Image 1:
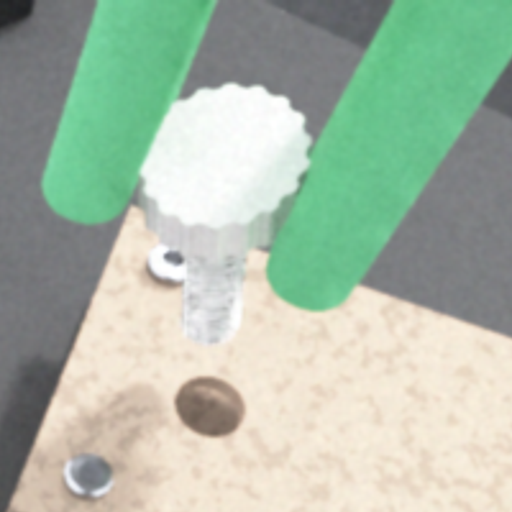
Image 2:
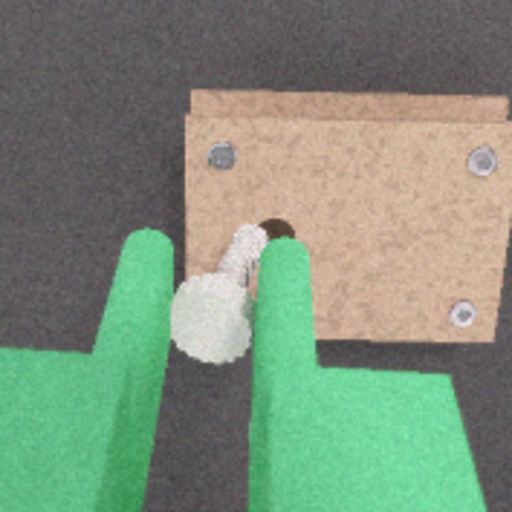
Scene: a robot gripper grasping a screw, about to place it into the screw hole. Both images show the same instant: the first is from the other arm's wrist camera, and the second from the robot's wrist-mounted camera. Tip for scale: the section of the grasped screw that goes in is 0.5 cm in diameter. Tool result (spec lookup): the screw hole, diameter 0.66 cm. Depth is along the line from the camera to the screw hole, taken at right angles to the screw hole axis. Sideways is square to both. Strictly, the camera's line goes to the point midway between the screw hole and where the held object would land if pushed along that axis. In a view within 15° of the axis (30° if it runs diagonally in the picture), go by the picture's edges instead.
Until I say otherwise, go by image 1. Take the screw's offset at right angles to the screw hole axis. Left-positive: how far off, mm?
4 mm

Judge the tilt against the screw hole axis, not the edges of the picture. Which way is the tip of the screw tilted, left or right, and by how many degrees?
Right, 12 degrees

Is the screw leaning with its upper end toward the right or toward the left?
Its upper end is leaning toward the left.

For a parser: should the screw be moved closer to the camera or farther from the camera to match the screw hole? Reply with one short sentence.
It should be moved closer to the camera.

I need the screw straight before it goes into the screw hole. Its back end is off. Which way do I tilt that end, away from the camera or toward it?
Away from the camera.

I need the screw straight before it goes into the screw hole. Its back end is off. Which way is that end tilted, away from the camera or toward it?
Toward the camera.

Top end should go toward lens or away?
away
